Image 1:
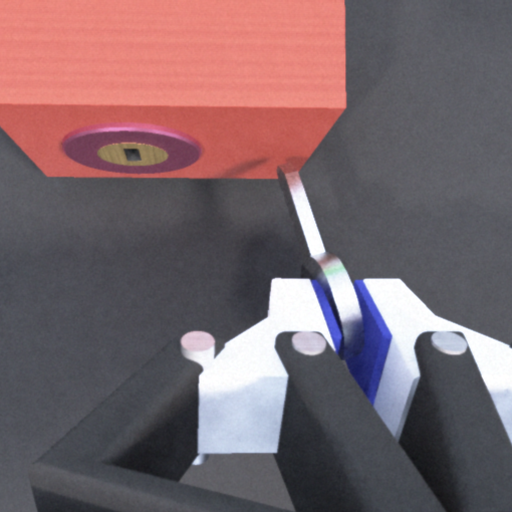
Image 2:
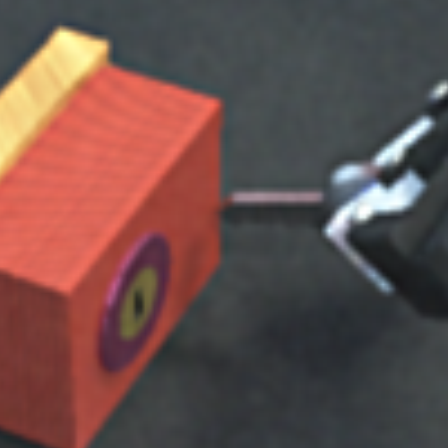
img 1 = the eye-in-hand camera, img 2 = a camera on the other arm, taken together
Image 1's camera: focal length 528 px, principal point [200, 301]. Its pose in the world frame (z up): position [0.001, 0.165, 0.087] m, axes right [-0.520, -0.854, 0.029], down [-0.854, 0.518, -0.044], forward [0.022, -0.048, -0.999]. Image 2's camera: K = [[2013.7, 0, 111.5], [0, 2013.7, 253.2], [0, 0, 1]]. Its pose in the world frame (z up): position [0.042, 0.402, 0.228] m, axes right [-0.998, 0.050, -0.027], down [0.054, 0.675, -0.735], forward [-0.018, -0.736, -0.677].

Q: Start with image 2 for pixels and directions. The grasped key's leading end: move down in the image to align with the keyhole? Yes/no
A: Yes

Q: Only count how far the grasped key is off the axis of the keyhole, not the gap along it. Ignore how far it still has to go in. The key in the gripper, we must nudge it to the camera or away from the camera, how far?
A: To the camera, 19.8 mm.

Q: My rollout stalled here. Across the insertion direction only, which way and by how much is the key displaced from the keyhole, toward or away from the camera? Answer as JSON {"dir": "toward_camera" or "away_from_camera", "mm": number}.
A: {"dir": "away_from_camera", "mm": 19.8}

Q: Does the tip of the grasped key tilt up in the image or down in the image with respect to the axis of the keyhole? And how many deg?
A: 17 degrees down

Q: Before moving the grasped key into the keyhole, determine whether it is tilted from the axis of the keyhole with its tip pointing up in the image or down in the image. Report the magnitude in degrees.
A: 17 degrees down

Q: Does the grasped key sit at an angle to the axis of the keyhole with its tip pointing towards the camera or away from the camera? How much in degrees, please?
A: 4 degrees towards

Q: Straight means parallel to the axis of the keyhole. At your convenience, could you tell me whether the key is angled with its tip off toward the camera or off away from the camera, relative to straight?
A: Toward
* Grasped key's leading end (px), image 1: [283, 166]
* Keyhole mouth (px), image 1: [132, 155]
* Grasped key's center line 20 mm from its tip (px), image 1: [316, 265]
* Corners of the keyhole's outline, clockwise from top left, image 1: [123, 148], [138, 148], [142, 161], [127, 161]
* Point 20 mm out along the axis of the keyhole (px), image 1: [132, 263]
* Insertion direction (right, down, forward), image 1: [0.00, -1.00, 0.04]
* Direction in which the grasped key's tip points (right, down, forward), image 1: [-0.27, -0.94, 0.19]
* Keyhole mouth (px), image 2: [138, 303]
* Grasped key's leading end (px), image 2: [219, 211]
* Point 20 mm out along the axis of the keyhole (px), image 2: [244, 341]
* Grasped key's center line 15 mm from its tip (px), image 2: [302, 212]
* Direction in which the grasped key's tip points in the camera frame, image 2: [-0.96, -0.02, 0.29]
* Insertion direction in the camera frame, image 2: [-0.88, -0.31, 0.37]
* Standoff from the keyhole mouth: 1.6 mm
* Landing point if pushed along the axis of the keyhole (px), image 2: [211, 209]
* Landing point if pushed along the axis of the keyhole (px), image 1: [283, 157]

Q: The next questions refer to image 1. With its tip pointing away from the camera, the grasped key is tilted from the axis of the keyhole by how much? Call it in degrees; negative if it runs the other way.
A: 9

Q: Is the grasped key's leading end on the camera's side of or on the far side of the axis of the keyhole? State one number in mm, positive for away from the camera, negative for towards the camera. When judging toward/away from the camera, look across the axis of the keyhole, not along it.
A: 1.9

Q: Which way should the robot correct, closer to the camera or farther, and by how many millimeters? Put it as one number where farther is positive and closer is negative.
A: -1.9 mm
